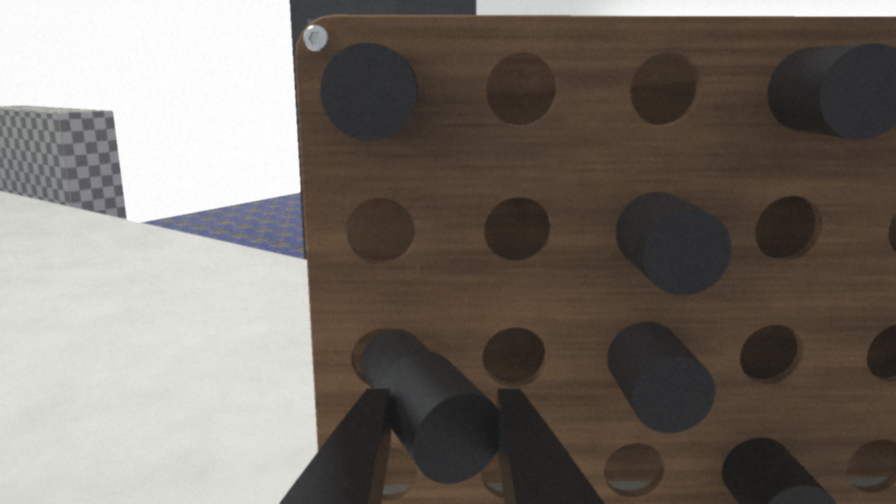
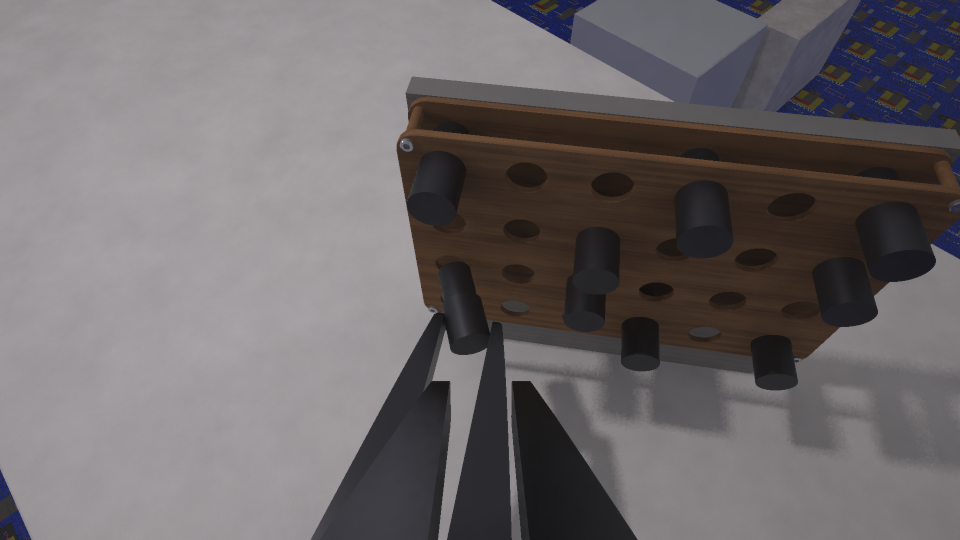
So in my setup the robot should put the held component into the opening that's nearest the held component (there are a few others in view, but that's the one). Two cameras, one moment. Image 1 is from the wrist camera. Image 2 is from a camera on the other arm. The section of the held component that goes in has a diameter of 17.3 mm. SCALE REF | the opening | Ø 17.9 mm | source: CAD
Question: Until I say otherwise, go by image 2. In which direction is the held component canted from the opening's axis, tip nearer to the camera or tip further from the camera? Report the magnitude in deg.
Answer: 4.3° further
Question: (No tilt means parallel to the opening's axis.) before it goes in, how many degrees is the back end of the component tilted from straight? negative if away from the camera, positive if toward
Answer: +4.3°
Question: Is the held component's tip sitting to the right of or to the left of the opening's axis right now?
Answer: right
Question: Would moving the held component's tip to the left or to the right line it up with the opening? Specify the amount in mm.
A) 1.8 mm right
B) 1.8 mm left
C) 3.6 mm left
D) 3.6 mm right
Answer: B
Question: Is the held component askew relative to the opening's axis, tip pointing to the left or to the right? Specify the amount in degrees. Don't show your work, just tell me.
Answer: 21.4° left
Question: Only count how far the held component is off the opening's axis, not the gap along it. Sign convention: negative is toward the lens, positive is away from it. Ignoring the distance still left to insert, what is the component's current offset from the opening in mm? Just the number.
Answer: -2.8
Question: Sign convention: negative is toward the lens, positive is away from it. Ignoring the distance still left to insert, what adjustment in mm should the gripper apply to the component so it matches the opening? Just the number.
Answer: 2.8
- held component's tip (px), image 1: (391, 358)
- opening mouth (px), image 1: (384, 359)
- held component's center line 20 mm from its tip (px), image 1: (417, 390)
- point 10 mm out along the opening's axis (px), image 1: (381, 375)
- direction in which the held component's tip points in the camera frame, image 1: [-0.40, -0.24, 0.89]
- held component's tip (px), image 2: (453, 271)
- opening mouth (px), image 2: (451, 265)
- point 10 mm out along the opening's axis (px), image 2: (448, 280)
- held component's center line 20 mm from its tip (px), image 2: (461, 302)
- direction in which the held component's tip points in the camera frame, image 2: [-0.22, -0.80, 0.56]
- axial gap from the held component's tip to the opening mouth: 5.0 mm
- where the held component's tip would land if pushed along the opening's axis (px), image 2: (455, 263)
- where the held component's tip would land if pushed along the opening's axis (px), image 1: (392, 351)
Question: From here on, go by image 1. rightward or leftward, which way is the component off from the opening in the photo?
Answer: rightward
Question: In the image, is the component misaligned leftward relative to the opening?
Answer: No
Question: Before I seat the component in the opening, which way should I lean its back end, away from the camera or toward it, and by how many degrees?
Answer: Away from the camera, by 3.7 degrees.
